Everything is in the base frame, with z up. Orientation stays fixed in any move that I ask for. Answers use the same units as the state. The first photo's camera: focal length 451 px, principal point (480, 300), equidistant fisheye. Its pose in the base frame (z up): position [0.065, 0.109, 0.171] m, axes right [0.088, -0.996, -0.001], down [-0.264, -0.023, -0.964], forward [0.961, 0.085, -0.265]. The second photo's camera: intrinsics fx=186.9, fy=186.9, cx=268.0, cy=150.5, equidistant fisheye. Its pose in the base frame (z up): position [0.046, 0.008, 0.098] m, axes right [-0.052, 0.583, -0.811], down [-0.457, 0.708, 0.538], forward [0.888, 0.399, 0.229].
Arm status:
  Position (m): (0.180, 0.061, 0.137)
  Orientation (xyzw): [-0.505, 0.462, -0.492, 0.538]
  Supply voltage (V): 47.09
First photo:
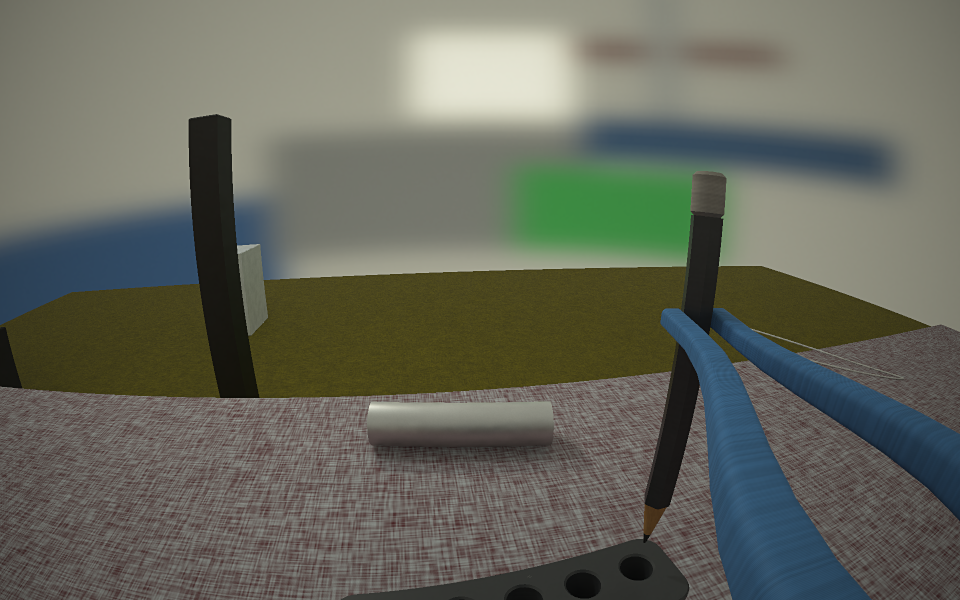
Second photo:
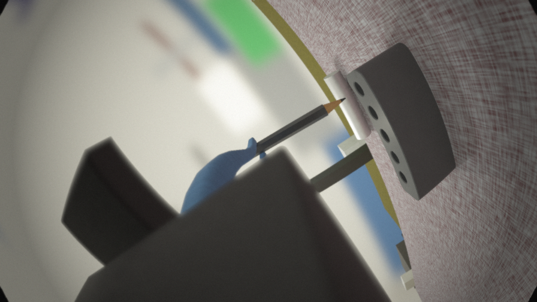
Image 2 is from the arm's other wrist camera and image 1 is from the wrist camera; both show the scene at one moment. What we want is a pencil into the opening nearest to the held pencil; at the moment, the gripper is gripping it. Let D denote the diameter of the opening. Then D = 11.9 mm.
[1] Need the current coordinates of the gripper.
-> (0.180, 0.061, 0.137)
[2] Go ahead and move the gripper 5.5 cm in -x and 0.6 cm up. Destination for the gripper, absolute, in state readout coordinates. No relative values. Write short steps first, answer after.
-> Now at (0.180, 0.061, 0.137)
Move by (-0.055, 0.000, 0.006)
x: 0.180 - 0.055 = 0.125
y: 0.061 + 0.000 = 0.061
z: 0.137 + 0.006 = 0.143
Answer: (0.125, 0.061, 0.143)
